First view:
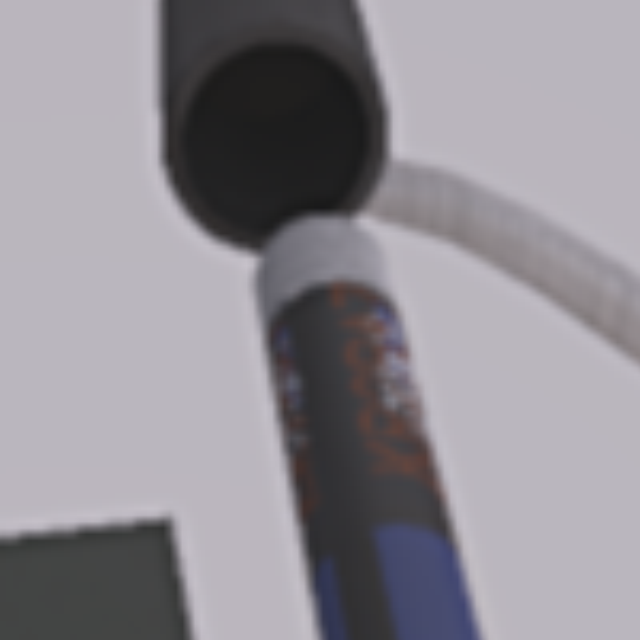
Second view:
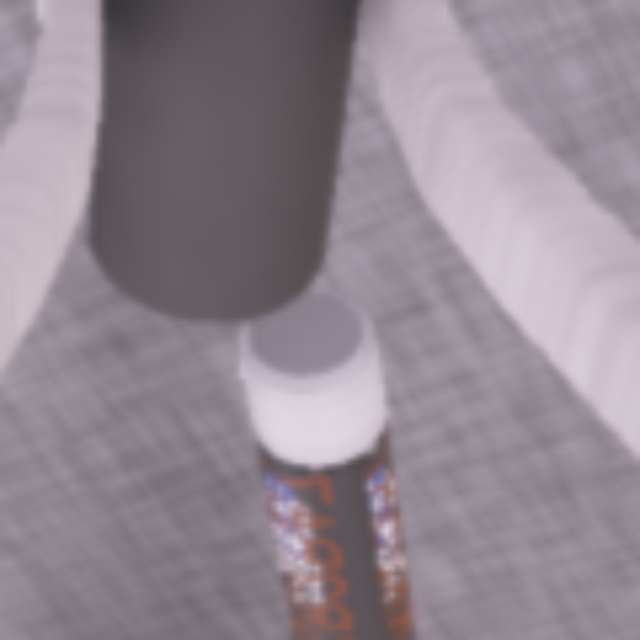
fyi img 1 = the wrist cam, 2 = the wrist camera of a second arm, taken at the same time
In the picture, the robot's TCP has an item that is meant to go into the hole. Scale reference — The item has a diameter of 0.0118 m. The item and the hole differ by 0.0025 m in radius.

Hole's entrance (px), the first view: [275, 141]
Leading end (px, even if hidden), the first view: [319, 273]
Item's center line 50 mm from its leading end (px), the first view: [396, 626]
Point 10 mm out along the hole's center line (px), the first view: [280, 176]
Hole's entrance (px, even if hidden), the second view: [206, 233]
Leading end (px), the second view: [305, 334]
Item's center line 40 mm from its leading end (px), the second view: [351, 617]
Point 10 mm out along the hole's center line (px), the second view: [200, 309]
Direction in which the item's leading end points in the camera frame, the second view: [-0.21, -0.79, -0.58]
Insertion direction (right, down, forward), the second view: [-0.02, -0.76, -0.65]
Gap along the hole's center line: 8.3 mm
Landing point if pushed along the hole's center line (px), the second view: [314, 270]
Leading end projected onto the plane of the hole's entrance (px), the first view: [313, 242]
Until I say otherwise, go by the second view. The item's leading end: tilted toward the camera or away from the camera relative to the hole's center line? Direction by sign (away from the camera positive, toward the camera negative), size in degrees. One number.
2
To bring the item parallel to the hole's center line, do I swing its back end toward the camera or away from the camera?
Away
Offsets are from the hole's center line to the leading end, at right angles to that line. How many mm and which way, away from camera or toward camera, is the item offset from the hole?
2.7 mm toward the camera.
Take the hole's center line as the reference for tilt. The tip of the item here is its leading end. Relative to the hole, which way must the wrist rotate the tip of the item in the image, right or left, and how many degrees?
Right, 11 degrees
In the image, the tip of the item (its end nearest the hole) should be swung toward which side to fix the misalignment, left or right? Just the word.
right
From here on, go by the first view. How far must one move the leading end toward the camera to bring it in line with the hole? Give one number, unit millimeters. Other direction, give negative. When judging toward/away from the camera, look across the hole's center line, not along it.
9.4
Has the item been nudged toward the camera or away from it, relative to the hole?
Away from it
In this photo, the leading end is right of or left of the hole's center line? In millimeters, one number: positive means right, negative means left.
1.9
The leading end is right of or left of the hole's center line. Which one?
Right
